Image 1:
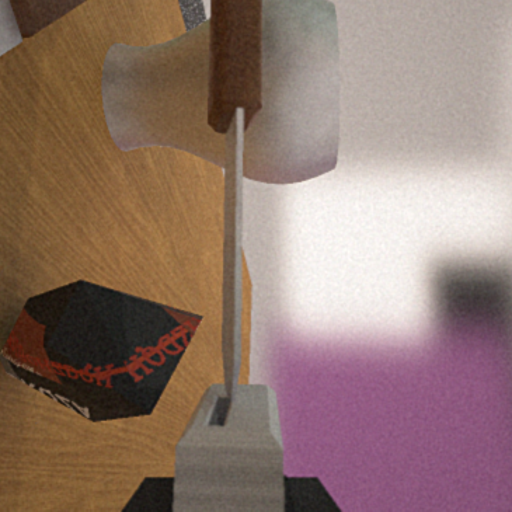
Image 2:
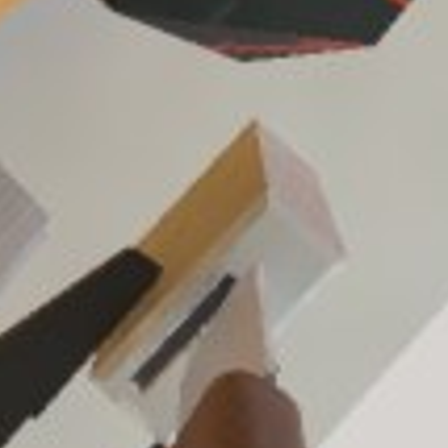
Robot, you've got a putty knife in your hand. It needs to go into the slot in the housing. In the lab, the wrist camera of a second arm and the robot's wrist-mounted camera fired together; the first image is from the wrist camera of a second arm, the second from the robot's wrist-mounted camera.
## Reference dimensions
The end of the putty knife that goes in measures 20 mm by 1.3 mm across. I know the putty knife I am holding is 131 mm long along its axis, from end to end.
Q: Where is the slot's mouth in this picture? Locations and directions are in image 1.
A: (220, 408)

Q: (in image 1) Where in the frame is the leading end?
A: (229, 396)

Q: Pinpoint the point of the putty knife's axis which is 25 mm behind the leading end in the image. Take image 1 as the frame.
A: (231, 268)

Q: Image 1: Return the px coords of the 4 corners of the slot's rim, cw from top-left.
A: (218, 394), (231, 394), (223, 425), (206, 424)

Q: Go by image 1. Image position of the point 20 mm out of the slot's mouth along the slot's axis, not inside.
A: (222, 296)

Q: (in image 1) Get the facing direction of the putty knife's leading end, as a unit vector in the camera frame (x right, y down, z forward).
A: [-0.01, 0.98, -0.22]

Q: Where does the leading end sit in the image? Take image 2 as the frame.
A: (222, 308)

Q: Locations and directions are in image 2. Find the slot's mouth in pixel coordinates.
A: (185, 332)

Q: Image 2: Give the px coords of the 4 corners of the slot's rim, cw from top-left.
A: (228, 273), (242, 286), (143, 392), (129, 379)

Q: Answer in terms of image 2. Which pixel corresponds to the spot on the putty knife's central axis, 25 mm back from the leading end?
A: (222, 360)

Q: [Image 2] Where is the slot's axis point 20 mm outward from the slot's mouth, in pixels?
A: (182, 376)

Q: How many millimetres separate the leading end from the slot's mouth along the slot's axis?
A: 0.6 mm

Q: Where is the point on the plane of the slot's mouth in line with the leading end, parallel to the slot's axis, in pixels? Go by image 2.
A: (222, 306)

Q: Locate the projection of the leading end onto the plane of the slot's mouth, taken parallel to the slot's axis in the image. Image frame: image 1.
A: (229, 399)

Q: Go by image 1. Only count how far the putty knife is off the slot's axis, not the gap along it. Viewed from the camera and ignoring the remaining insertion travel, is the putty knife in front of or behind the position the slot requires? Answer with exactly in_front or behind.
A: behind

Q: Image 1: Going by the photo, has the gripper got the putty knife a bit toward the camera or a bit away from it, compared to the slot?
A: A bit away from the camera, 6.3 mm.

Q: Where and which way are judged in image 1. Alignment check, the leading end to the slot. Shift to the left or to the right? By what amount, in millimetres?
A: 1.8 mm left

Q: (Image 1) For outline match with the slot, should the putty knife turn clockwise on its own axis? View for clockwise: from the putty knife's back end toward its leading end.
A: yes

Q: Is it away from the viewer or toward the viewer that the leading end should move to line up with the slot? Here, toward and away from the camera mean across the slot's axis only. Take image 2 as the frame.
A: away

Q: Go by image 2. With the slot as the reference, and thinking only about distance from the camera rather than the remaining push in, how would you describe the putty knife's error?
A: Closer to the camera than the target
